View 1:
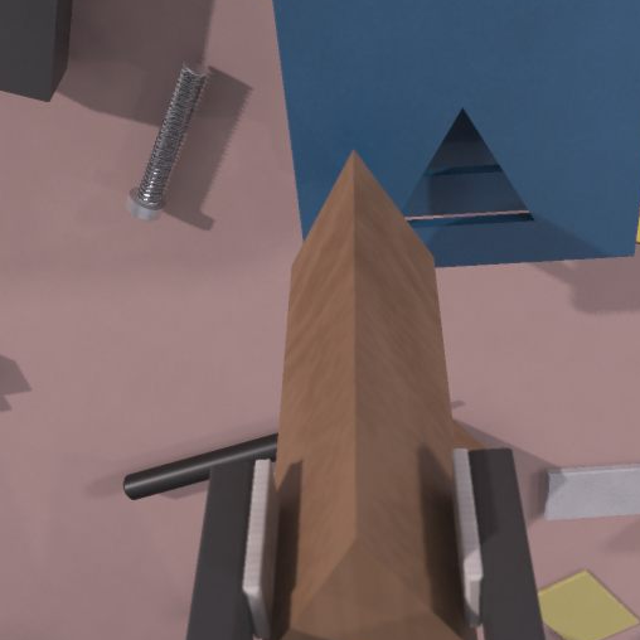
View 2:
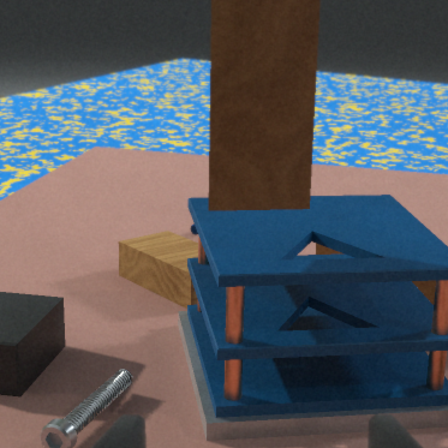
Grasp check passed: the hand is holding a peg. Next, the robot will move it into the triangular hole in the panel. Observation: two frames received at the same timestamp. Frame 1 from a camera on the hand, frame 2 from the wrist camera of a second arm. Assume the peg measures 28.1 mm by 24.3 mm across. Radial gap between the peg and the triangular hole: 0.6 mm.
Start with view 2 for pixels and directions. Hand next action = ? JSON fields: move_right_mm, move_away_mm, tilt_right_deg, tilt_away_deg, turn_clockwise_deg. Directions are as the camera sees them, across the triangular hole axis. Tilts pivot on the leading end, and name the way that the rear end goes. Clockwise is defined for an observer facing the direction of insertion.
{"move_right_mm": 20.7, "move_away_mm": 3.3, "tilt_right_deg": 0, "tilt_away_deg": 0, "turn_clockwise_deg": 0}

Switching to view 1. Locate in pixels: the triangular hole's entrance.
[462, 188]

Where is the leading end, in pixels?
[359, 226]

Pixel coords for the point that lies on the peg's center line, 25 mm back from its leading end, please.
[360, 303]

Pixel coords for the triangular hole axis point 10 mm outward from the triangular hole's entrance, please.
[467, 214]

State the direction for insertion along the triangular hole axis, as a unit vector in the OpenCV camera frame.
[-0.03, -0.66, 0.75]

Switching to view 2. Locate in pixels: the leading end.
[254, 202]

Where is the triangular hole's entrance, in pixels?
[325, 249]

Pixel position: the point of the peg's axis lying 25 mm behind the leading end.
[257, 113]

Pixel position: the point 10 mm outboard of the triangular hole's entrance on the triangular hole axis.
[327, 215]

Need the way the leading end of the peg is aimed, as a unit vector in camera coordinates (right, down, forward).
[-0.03, 0.94, 0.34]

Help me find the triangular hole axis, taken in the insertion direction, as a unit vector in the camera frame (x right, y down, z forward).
[-0.03, 0.94, 0.34]

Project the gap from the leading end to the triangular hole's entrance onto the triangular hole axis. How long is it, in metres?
0.0140 m

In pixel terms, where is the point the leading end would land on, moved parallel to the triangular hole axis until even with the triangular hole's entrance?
[253, 249]

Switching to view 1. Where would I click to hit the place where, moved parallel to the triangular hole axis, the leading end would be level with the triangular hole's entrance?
[359, 189]
